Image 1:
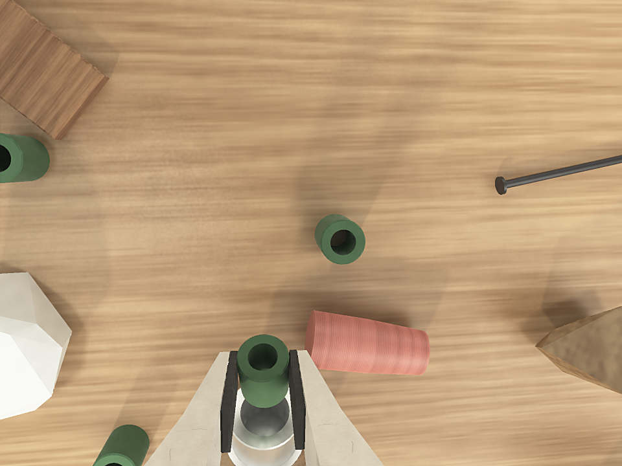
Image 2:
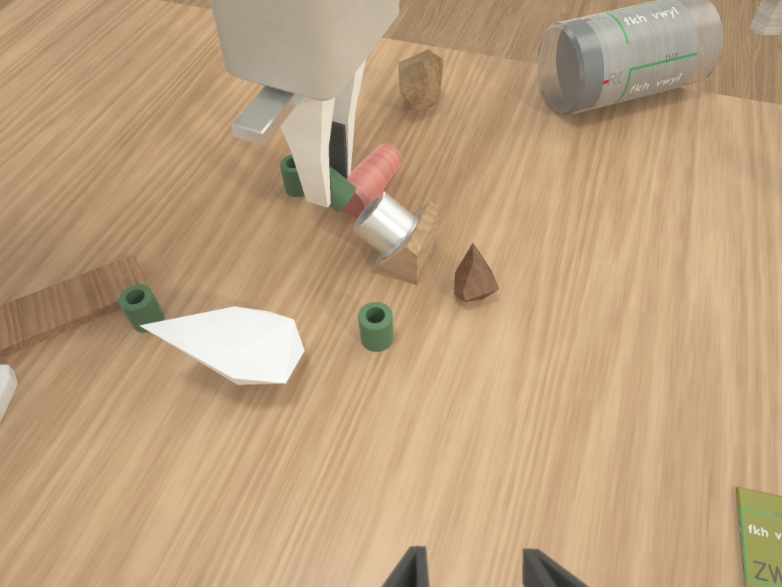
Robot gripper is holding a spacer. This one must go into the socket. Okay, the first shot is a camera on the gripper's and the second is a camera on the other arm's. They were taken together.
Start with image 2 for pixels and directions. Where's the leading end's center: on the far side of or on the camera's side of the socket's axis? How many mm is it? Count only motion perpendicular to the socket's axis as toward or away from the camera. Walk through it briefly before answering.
Image 2: leading end at (346, 199), socket at (368, 210)
Image 1: leading end at (265, 384), socket at (265, 411)
Let g be the gap along the axis, d the offset away from image 2's camera, and s the offset downward in image 2
s ≈ 2.4 mm
In image 2 it looks 11.5 mm out along the axis: 0.98 g + 0.18 d = 11.5
In image 1 it looks 0.1 mm across the axis (right is positive): 0.65 d - 0.76 s = 0.1
Solving: g = 11.2 mm, d = 3.0 mm
=> Far side, 3.0 mm
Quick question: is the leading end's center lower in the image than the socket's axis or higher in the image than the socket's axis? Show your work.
Leading end at (346, 199), socket at (368, 210)
Gap along the axis ≈ 11.1 mm
Pushed straight in, it lands at (364, 214)
Its miss has a component of 5.0 px down in the image
Scale that way ≈ 2.08 px/mm
Offset = 5.0 / 2.08 = 2.4 mm
=> Lower
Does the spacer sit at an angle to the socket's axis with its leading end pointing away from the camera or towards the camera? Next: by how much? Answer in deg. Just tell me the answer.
Away, 2 degrees
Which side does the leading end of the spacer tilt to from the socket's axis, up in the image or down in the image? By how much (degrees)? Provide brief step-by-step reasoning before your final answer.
Leading end at (346, 199)
10 mm back along its center line: (329, 186)
If it were straight, that would be at (329, 186)
The difference has a component of 0.1 px down in the image
At about 2.12 px/mm, that's 0.1 / 2.12 = 0.0 mm
Its back end leans asin(0.0 / 10) = 0° that way
=> 0 degrees
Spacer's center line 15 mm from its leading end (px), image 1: (263, 361)
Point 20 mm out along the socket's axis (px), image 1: (264, 382)
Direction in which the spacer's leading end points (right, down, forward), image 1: [-0.04, 0.68, 0.73]
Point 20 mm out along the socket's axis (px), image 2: (335, 184)
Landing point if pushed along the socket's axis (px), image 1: (265, 399)
